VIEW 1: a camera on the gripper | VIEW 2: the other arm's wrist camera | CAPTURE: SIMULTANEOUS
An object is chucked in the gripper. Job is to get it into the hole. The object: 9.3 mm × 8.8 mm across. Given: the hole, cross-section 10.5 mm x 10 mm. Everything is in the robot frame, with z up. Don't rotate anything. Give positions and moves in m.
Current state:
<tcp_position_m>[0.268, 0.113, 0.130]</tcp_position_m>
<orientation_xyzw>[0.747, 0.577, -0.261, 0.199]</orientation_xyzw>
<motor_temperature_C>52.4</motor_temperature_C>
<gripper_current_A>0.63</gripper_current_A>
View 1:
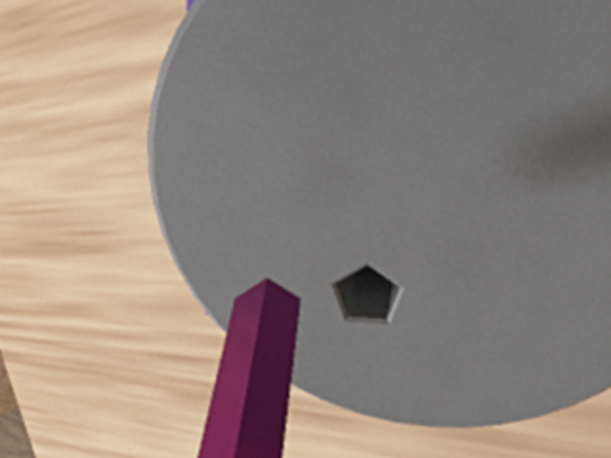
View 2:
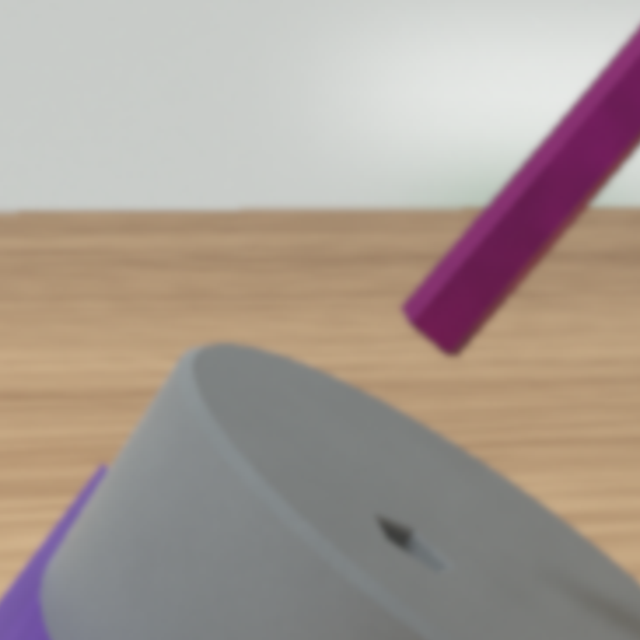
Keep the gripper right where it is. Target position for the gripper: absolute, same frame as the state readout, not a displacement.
[0.268, 0.113, 0.130]
